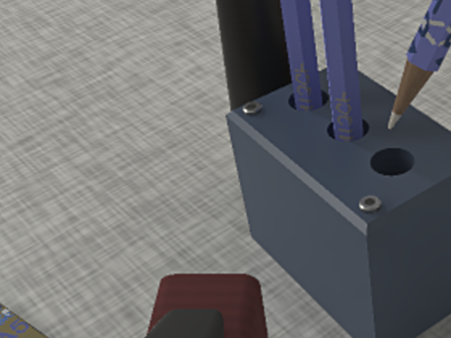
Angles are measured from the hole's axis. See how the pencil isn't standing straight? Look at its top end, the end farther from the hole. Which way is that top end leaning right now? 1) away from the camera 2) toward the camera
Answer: 1

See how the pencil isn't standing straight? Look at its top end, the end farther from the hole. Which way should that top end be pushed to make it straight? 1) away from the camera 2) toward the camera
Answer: 2

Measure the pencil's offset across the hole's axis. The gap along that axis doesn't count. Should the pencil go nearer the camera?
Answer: Yes

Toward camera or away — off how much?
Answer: 2 mm away from the camera.

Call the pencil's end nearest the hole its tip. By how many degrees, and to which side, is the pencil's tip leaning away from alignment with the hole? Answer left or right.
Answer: 27.3 degrees, left

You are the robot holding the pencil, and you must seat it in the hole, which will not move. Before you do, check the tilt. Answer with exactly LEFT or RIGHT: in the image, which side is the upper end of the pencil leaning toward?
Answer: RIGHT

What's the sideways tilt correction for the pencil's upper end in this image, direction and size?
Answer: Left, 27.3°
